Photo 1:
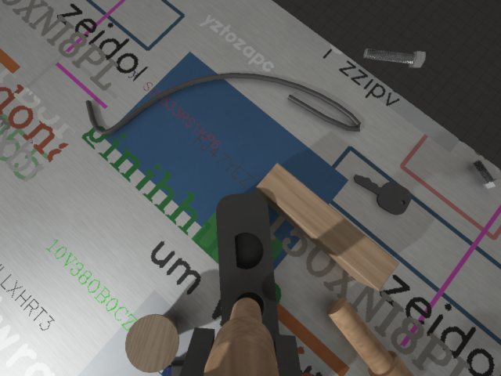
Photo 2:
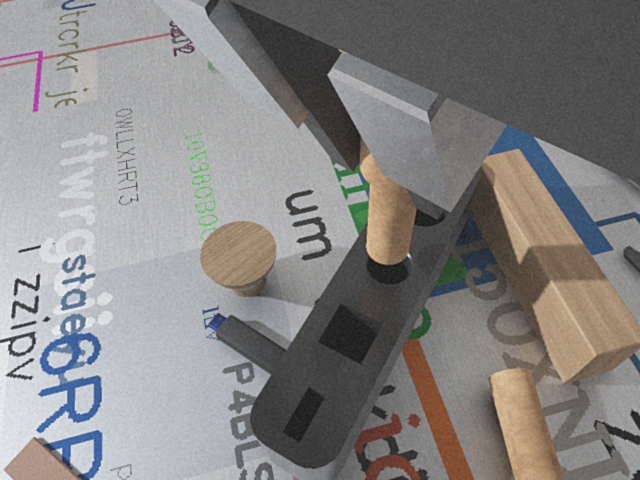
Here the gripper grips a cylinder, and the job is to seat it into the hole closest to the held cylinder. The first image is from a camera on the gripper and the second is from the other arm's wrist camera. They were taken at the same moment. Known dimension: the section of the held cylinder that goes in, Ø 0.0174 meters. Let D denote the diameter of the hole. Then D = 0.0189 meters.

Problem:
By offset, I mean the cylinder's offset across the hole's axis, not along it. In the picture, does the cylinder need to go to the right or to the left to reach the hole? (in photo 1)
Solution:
It needs to go to the right.

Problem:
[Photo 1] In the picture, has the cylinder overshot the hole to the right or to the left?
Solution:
It has overshot to the left.

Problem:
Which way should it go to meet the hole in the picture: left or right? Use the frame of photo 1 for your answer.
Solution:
Right
